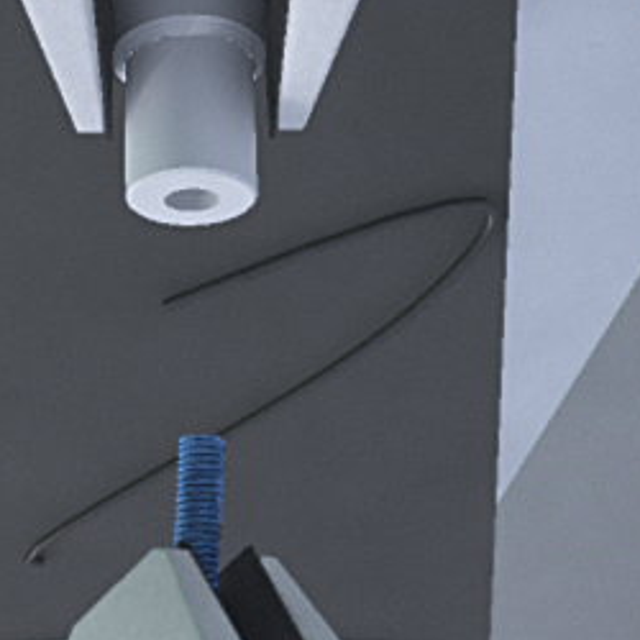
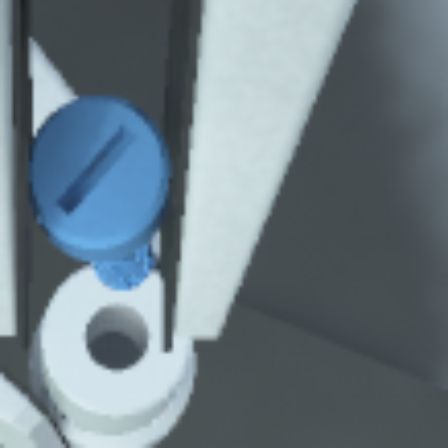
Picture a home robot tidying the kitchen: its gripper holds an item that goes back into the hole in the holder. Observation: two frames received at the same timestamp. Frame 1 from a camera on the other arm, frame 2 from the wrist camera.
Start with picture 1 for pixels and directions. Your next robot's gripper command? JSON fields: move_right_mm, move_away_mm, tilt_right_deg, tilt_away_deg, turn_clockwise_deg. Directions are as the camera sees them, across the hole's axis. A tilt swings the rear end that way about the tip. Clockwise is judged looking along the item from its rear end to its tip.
{"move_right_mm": -0.7, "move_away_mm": 1.0, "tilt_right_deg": 4, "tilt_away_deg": 5, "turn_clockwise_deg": 0}

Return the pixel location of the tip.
(202, 440)

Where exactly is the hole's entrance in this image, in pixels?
(191, 200)

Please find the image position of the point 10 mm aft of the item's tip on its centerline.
(198, 535)

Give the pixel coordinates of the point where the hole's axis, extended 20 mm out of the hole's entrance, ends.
(194, 377)

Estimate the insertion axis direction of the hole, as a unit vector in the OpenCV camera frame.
[-0.01, -0.98, 0.17]

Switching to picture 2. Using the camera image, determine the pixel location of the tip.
(123, 259)

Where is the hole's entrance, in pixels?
(117, 337)

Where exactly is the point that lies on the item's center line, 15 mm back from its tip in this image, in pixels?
(108, 210)

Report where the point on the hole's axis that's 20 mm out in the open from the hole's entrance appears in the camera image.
(124, 294)

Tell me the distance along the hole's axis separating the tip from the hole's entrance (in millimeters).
27

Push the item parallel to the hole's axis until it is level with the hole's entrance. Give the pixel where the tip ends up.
(113, 324)

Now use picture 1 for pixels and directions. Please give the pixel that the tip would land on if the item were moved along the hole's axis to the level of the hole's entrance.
(197, 196)

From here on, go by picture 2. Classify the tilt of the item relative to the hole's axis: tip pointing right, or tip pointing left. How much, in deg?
6° right

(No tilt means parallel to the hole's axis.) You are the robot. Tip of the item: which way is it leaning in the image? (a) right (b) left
a
